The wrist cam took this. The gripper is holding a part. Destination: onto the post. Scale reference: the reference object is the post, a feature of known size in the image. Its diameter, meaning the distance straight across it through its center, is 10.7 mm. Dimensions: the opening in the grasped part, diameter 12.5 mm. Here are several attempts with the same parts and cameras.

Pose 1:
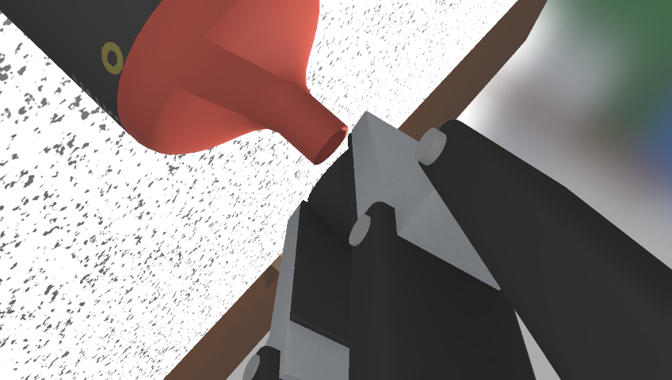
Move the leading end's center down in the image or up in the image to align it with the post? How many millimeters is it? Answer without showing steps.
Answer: 3 mm up
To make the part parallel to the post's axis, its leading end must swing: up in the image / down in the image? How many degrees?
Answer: 1 degree down
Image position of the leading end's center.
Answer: (336, 172)
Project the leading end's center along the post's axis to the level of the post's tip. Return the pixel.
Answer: (324, 161)

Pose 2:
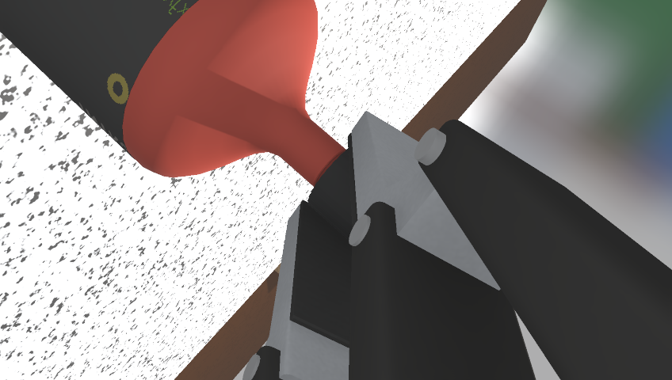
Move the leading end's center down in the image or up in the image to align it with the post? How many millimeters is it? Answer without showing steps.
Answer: 0 mm
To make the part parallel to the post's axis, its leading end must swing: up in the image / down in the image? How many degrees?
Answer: 0 degrees
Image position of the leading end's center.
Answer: (335, 173)
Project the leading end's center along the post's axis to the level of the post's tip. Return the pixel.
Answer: (330, 168)

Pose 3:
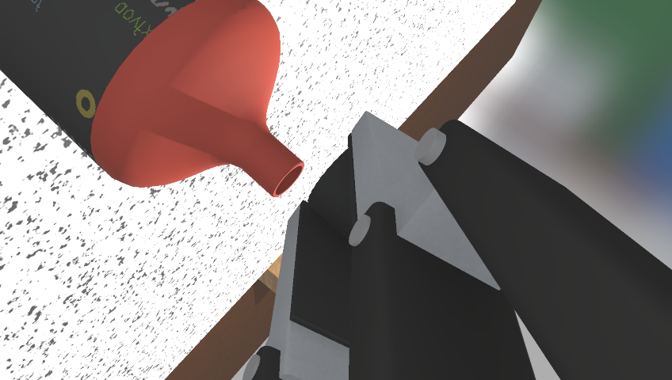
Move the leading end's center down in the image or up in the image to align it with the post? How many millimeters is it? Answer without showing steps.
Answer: 8 mm down
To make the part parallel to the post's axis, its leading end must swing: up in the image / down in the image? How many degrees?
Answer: 0 degrees
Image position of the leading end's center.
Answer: (335, 173)
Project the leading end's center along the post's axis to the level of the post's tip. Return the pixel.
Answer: (306, 148)

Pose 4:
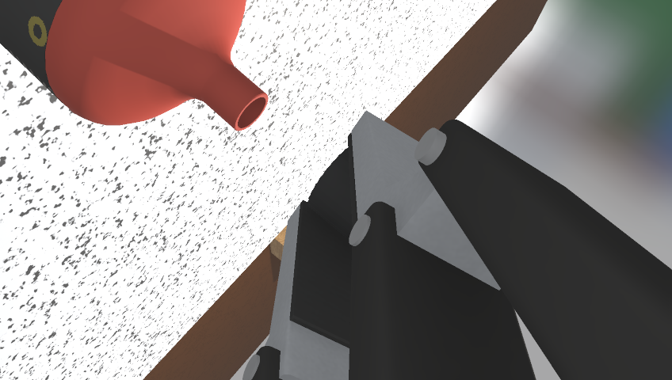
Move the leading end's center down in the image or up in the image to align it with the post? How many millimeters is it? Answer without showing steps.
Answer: 2 mm down
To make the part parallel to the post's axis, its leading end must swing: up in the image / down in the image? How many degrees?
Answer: 2 degrees up
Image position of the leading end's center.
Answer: (334, 174)
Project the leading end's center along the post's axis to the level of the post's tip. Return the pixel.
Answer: (256, 106)

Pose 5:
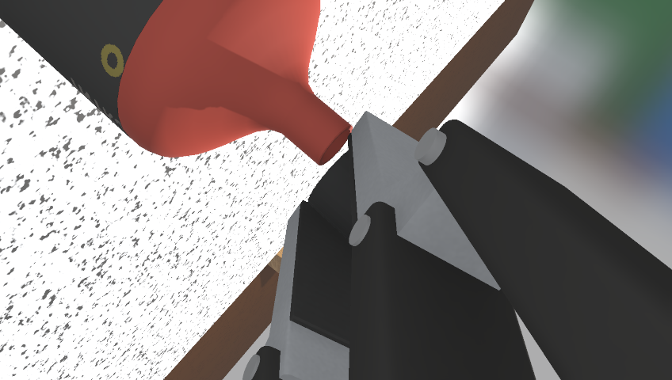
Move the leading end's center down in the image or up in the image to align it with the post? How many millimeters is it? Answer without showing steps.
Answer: 4 mm up
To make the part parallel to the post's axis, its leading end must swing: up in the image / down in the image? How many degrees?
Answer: 2 degrees down
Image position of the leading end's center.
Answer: (336, 172)
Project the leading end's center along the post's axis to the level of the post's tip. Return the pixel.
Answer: (327, 164)

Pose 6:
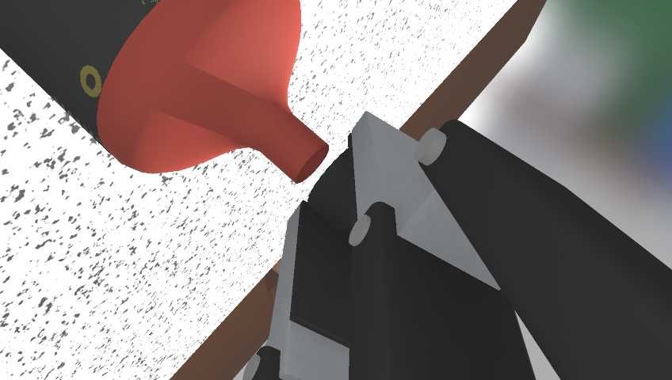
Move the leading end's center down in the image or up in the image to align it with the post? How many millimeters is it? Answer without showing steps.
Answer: 2 mm down
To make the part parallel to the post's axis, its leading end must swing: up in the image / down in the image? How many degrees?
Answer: 0 degrees
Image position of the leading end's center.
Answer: (335, 173)
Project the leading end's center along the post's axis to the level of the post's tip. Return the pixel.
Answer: (322, 161)

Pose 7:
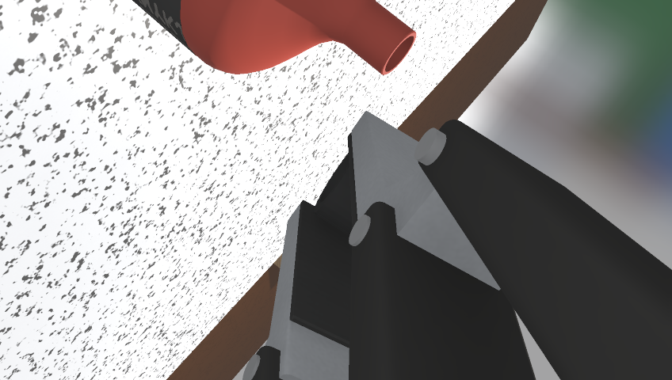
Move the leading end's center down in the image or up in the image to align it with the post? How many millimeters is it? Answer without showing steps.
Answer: 28 mm up
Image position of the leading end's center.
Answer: (336, 177)
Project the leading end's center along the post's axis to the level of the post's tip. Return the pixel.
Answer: (317, 161)

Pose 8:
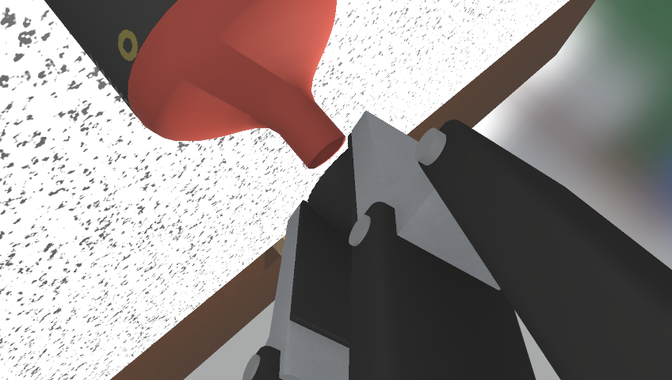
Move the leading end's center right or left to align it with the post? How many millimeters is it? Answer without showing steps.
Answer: 1 mm right
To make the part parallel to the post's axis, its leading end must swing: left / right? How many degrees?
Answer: 8 degrees right
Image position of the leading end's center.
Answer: (335, 173)
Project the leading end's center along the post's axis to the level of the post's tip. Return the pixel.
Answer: (322, 157)
